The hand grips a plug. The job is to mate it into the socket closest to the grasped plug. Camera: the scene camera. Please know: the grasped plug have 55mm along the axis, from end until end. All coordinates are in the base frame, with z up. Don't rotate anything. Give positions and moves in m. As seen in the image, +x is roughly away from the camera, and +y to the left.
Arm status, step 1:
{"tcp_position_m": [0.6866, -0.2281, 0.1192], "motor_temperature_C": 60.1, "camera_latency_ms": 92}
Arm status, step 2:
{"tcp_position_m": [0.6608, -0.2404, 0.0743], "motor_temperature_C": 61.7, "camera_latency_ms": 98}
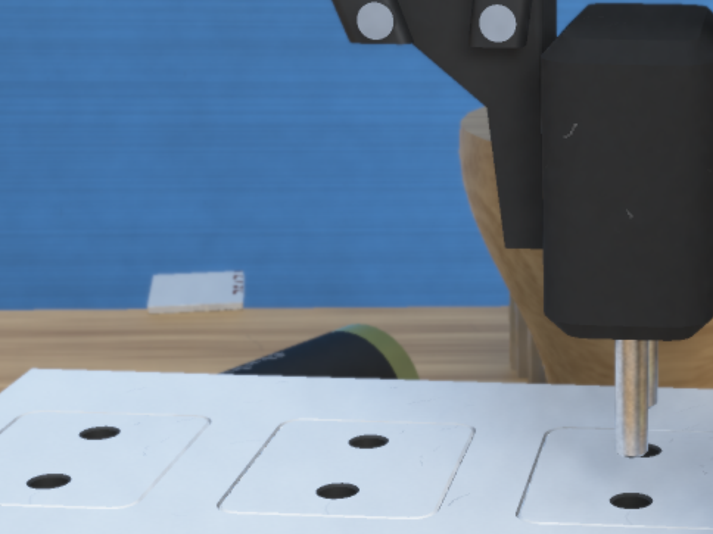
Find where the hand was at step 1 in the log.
[0.6866, -0.2281, 0.1192]
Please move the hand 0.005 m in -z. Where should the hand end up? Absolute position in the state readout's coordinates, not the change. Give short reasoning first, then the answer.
Now at [0.6608, -0.2404, 0.0743]
Move by [0.0000, 0.0000, -0.0050]
x: 0.6608 + 0.0000 = 0.6608
y: -0.2404 + 0.0000 = -0.2404
z: 0.0743 - 0.0050 = 0.0693
Final answer: [0.6608, -0.2404, 0.0693]
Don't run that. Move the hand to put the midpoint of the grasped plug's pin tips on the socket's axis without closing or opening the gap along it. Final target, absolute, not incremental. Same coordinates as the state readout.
[0.6611, -0.2404, 0.0743]
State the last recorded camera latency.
98 ms
